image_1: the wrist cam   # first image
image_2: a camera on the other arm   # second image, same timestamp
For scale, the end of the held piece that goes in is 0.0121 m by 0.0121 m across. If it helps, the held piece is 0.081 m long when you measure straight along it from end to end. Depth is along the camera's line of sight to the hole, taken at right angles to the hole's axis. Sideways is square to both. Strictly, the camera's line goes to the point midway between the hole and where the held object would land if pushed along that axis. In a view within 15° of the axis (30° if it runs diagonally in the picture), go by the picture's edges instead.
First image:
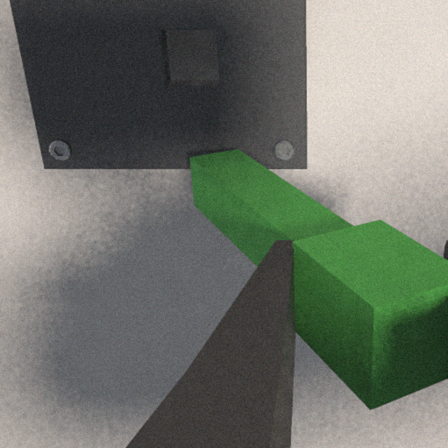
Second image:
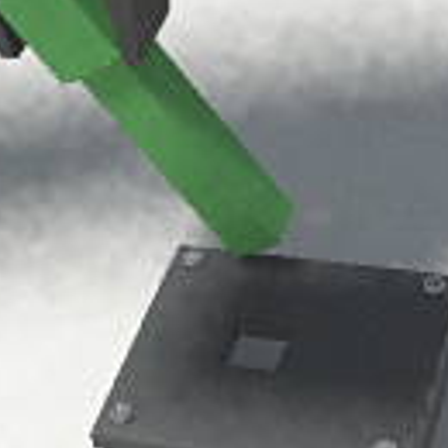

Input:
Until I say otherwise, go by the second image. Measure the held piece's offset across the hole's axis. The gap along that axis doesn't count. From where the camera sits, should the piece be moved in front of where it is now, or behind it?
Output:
in front
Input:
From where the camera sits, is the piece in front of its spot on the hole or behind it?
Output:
behind
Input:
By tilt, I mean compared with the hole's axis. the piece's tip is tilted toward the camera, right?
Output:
yes
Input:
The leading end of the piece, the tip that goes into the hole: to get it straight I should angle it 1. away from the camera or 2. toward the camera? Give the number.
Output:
1
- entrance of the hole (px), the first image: (190, 58)
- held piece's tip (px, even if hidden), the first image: (214, 176)
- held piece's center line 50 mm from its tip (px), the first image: (317, 258)
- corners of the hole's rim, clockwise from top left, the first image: (160, 30), (215, 30), (219, 85), (166, 85)
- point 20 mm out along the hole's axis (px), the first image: (172, 77)
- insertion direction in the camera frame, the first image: [0.00, -0.45, 0.89]
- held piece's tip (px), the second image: (266, 234)
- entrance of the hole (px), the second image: (255, 343)
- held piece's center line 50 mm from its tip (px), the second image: (126, 69)
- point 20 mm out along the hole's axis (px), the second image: (242, 275)
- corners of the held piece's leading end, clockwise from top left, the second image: (255, 224), (291, 211), (278, 244), (241, 257)
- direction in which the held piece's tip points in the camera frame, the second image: [0.51, 0.64, 0.58]
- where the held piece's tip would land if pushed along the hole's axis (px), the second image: (270, 255)
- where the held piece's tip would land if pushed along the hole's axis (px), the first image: (218, 166)
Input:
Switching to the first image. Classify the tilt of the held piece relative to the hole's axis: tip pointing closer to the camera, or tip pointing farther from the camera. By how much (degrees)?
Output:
farther, 18°
